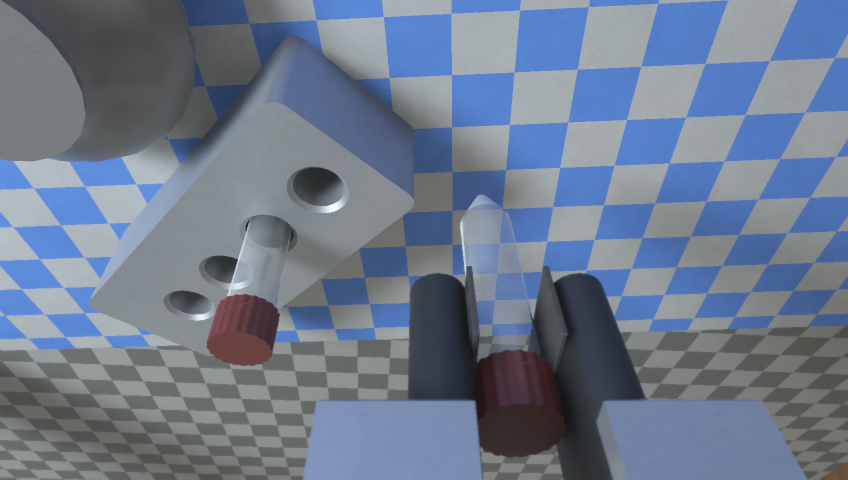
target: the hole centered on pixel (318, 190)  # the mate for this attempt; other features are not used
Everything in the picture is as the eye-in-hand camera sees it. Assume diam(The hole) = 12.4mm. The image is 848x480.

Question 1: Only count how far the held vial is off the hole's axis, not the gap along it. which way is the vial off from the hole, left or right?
right
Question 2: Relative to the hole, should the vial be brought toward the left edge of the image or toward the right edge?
It should be brought toward the left edge.
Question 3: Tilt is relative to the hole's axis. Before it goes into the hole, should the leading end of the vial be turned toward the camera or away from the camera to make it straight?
toward
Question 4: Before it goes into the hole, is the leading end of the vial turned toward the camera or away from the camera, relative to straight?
away
